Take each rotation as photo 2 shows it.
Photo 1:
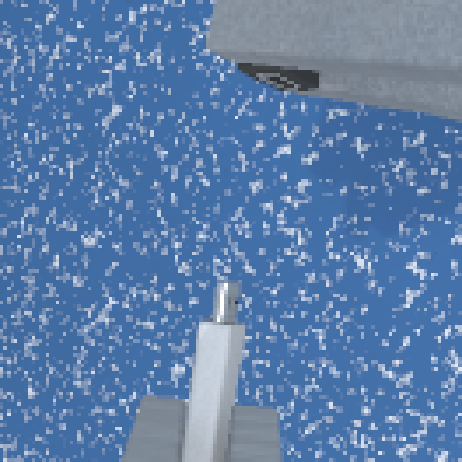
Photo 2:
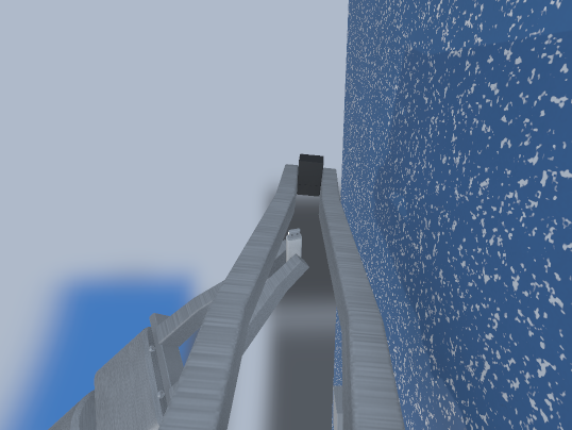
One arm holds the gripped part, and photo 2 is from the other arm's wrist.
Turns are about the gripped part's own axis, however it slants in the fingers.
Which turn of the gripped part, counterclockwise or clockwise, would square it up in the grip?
Counterclockwise
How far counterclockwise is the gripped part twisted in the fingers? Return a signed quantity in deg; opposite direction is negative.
-17.2
